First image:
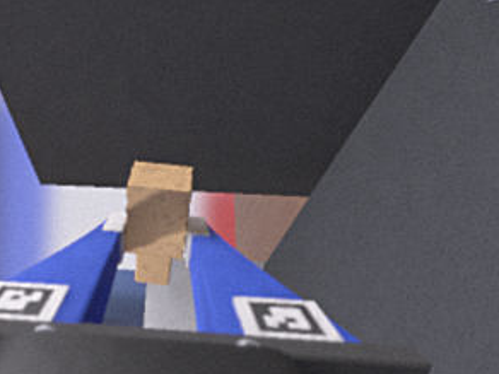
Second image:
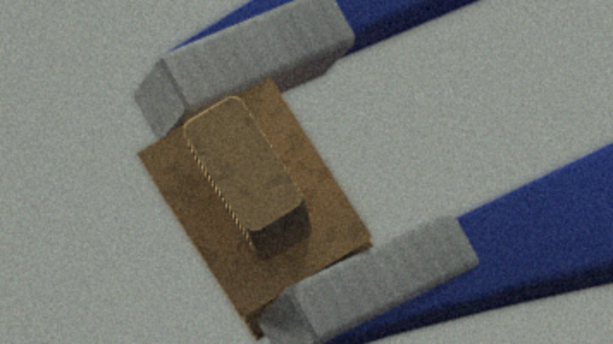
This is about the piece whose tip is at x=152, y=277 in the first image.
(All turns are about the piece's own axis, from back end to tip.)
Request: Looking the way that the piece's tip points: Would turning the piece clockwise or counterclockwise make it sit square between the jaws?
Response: counterclockwise
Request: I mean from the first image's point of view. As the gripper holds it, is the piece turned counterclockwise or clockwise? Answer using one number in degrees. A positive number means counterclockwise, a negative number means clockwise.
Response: -4
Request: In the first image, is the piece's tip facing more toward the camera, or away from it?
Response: away
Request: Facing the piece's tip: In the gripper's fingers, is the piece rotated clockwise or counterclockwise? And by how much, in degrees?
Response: 4° counterclockwise
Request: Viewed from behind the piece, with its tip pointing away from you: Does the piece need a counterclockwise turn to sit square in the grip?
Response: yes
